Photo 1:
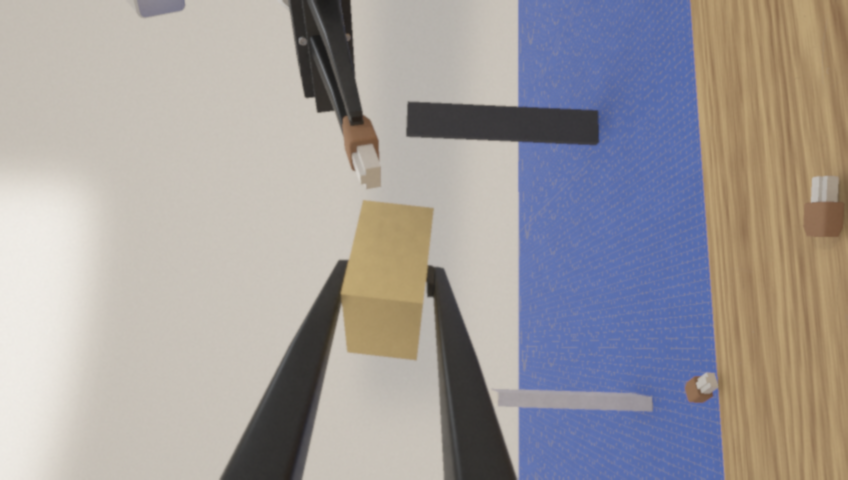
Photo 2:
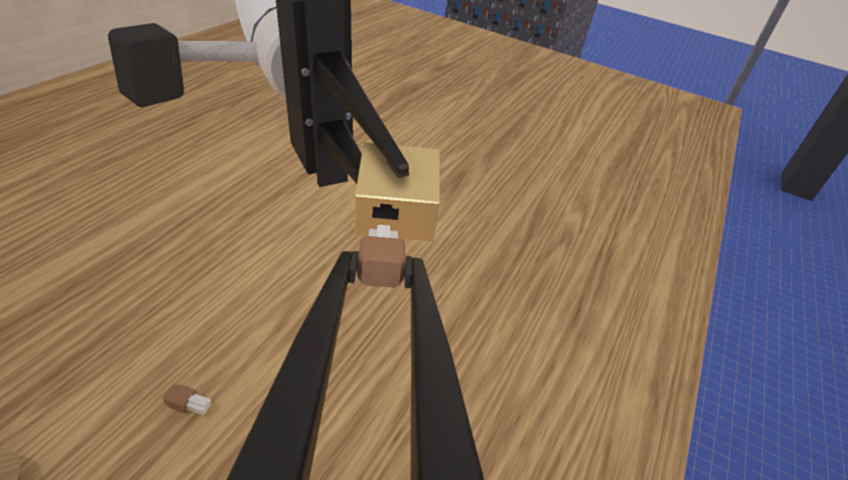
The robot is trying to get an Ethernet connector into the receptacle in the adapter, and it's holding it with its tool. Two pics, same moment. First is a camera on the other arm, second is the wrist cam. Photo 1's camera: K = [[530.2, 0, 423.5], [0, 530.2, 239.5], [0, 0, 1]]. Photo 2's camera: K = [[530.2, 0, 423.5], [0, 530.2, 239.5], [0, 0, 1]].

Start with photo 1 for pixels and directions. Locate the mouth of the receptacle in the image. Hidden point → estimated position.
(388, 227)

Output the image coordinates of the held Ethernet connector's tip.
(373, 178)

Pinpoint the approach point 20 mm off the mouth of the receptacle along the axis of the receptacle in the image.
(395, 190)

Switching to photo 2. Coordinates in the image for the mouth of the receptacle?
(385, 213)

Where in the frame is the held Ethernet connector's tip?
(382, 237)

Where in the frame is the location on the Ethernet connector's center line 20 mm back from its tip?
(381, 256)

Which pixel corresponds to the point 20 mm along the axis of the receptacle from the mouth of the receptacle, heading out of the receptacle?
(382, 243)

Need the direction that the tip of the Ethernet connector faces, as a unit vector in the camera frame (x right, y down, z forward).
[-0.05, -0.38, 0.92]

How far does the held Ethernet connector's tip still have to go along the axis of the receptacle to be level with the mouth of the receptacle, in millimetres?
25.7 mm

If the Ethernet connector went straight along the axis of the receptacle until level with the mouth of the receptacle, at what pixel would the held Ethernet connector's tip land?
(386, 197)

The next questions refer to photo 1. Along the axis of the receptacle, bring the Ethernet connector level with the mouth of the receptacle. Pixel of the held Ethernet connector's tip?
(363, 224)

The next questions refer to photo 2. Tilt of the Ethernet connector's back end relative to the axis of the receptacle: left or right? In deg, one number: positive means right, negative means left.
1

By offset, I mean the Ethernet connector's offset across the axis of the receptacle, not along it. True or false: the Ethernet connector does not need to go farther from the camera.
False

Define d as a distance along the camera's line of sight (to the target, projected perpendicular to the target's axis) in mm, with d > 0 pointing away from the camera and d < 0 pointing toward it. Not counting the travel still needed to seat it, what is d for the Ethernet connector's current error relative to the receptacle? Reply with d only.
-9.9

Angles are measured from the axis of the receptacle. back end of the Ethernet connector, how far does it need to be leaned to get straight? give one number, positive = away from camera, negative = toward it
+23°

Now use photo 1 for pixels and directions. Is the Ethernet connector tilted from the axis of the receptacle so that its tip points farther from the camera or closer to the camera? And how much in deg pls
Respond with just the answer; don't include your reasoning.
5° closer

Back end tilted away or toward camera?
away
